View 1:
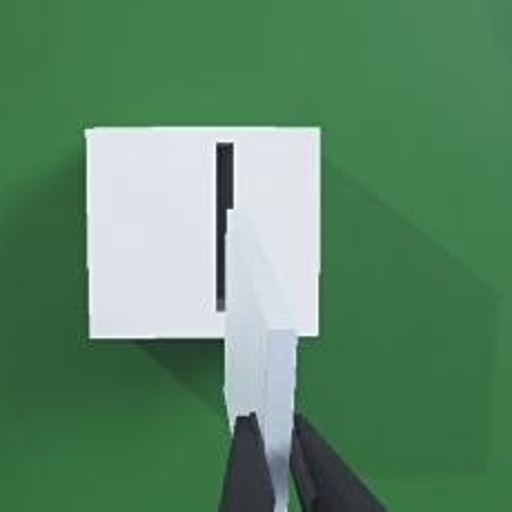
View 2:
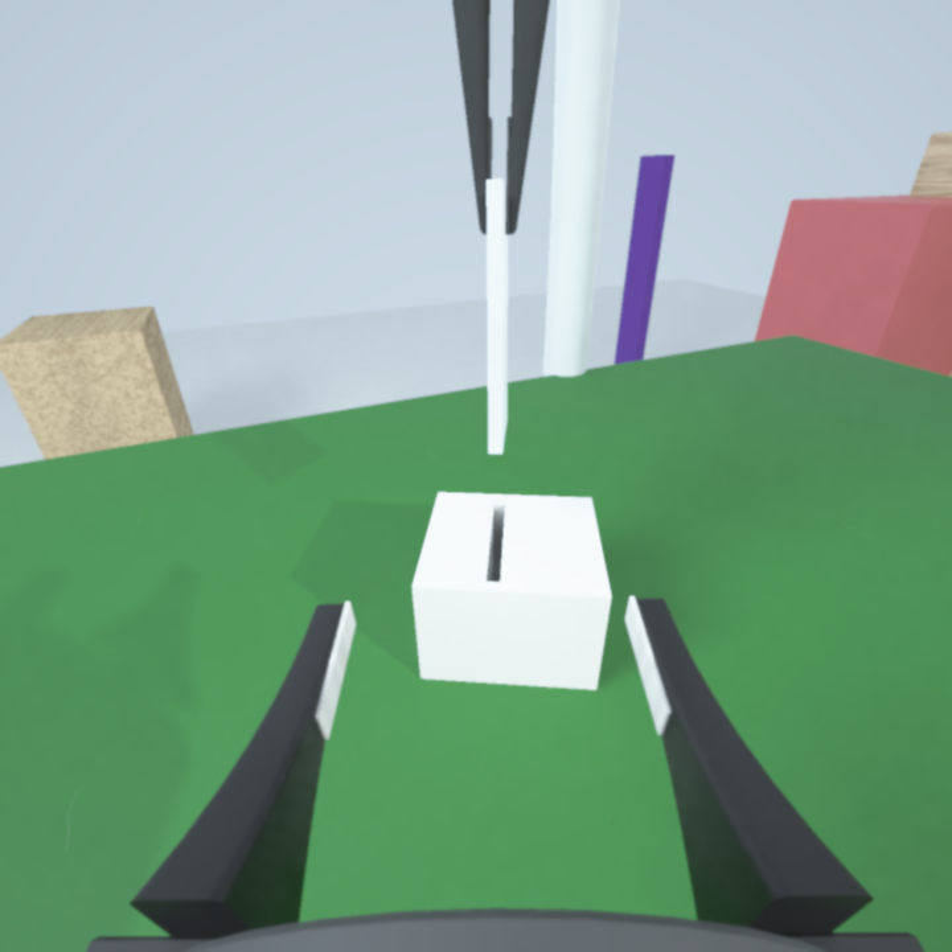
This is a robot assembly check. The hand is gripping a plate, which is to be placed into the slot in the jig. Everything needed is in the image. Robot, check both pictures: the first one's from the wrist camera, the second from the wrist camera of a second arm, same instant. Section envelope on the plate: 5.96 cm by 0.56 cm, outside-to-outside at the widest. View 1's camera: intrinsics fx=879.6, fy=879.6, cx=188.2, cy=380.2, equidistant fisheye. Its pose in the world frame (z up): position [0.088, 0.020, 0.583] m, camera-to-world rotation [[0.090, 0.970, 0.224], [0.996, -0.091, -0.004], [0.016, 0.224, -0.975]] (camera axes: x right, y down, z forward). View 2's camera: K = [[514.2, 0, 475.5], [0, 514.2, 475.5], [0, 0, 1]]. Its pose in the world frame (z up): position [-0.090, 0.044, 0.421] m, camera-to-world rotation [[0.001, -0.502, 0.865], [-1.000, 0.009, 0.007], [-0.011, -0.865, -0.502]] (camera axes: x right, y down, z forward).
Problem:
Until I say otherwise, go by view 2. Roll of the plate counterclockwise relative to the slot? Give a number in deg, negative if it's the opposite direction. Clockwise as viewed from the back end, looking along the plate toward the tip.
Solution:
0

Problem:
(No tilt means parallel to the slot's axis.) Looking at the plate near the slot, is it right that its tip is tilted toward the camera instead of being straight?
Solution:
Yes

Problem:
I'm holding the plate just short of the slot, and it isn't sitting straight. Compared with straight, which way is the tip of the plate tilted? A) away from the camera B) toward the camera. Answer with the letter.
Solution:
B

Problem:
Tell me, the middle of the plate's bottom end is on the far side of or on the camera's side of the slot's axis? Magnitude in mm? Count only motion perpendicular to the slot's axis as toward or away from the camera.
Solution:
21.0 mm to the far side

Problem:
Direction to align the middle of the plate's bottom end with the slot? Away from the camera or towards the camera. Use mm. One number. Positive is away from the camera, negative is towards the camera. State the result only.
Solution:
-21.0

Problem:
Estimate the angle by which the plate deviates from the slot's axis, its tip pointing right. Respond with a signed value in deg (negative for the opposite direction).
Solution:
+1

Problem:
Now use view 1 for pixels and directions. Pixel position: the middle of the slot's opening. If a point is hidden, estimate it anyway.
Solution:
[225, 227]

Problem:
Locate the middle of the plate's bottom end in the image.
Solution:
[234, 303]

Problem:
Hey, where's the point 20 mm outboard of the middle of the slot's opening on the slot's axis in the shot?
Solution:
[228, 231]

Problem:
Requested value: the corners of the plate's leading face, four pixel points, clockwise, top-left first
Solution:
[226, 208], [245, 208], [241, 391], [224, 392]

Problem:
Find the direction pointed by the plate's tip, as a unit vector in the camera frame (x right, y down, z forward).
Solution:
[-0.04, -0.41, 0.91]

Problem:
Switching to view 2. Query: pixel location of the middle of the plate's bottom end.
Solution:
[498, 436]

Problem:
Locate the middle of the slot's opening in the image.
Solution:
[496, 538]

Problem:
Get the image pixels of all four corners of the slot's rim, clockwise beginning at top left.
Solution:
[493, 503], [505, 504], [500, 582], [485, 581]

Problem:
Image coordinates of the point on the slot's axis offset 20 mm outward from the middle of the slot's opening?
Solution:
[496, 503]

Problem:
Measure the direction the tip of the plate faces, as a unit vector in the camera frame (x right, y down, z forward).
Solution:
[0.01, 0.95, 0.32]

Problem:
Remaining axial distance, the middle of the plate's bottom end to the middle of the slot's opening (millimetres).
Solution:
43.9 mm

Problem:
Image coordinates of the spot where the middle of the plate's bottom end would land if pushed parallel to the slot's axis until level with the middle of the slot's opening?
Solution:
[497, 513]

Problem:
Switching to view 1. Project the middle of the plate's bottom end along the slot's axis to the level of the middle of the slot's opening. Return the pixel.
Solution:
[226, 286]

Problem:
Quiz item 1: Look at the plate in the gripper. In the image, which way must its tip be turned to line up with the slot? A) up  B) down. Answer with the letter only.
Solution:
B
